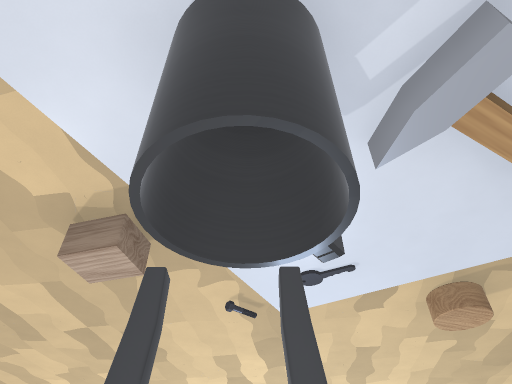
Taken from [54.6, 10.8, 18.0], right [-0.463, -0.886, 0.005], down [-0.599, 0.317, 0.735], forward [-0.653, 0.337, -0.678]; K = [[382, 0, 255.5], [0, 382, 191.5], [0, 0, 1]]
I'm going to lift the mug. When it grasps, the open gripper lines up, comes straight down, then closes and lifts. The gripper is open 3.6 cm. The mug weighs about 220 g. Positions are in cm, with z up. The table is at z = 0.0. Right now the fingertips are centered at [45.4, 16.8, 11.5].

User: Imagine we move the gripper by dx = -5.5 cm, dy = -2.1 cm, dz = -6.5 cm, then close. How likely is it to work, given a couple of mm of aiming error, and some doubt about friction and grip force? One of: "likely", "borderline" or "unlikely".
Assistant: borderline

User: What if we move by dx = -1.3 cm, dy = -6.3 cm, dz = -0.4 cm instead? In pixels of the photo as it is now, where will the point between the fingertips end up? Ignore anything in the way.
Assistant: [427, 228]

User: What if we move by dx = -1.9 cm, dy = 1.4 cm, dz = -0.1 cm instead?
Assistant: [218, 302]

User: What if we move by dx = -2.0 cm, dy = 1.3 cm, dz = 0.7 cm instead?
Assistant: [221, 324]

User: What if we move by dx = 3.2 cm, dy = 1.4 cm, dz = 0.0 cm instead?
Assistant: [123, 233]

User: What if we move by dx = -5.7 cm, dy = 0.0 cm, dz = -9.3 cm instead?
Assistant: [281, 178]

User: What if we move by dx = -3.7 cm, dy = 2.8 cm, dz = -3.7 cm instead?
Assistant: [217, 256]

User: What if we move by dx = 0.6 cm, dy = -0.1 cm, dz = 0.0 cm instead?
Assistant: [217, 264]

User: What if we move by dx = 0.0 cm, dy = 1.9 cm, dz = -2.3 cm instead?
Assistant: [185, 232]
